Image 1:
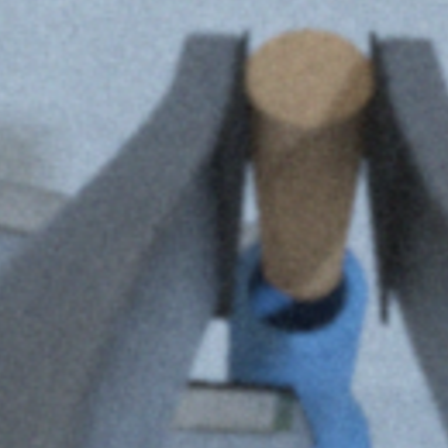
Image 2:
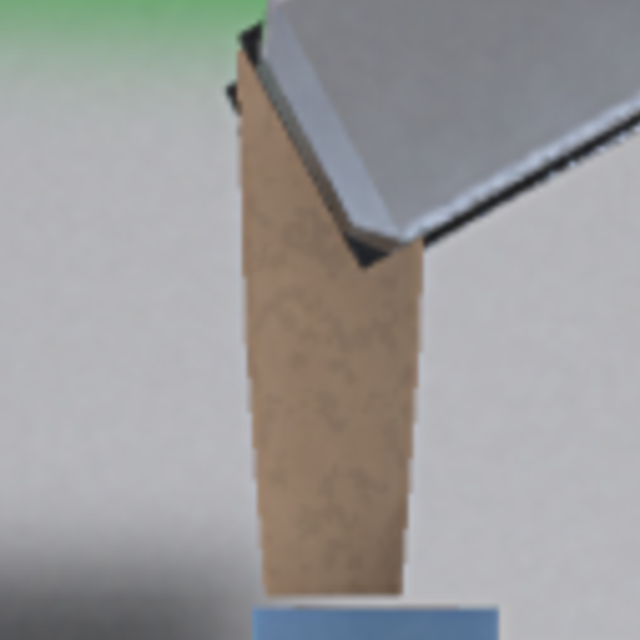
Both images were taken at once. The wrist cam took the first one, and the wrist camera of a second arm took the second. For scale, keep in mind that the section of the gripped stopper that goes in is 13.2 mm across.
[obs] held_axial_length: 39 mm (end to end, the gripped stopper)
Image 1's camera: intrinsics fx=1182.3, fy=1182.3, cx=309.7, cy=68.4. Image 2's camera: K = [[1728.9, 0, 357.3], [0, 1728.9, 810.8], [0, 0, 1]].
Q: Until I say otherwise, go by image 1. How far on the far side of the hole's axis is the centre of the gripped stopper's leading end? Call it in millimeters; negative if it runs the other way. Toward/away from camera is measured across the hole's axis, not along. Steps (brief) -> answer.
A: Image 1: leading end at [303, 263], hole at [298, 288]
Image 2: leading end at [333, 595], hole at [376, 608]
Let g be the gap along the axis, d the offset away from image 1's camera, and s the offset to the right in image 1
s ≈ 0.3 mm
In image 1 it looks 3.3 mm out along the axis: 0.5 g + 0.86 d = 3.3
In image 2 it looks 1.0 mm out along the axis: 1.0 g + 0.01 s = 1.0
Solving: g = 1.0 mm, d = 3.3 mm
Answer: 3.3
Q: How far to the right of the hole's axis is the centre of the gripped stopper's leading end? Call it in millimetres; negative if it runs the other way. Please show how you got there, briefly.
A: Leading end at [303, 263], hole at [298, 288]
Gap along the axis ≈ 1.0 mm
Pushed straight in, it lands at [302, 267]
Its miss has a component of 2.1 px right
Scale that way ≈ 7.47 px/mm
Offset = 2.1 / 7.47 = 0.3 mm
Answer: 0.3
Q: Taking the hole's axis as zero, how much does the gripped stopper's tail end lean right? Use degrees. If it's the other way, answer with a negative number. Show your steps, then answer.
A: Leading end at [303, 263]
30 mm back along its center line: [307, 125]
If it were straight, that would be at [317, 126]
The difference has a component of 9.7 px left
At about 8.7 px/mm, that's 9.7 / 8.7 = 1.1 mm
Its tail end leans asin(1.1 / 30) = 2° that way, so its leading end points right
Answer: -2
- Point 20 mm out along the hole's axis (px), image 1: [306, 203]
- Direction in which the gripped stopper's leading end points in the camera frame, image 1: [-0.02, 0.65, 0.76]
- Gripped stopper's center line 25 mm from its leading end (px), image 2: [332, 255]
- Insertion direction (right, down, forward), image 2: [0.00, 0.99, 0.12]
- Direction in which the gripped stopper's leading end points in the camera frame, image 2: [0.00, 0.99, 0.16]
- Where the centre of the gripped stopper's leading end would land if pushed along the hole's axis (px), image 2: [333, 608]
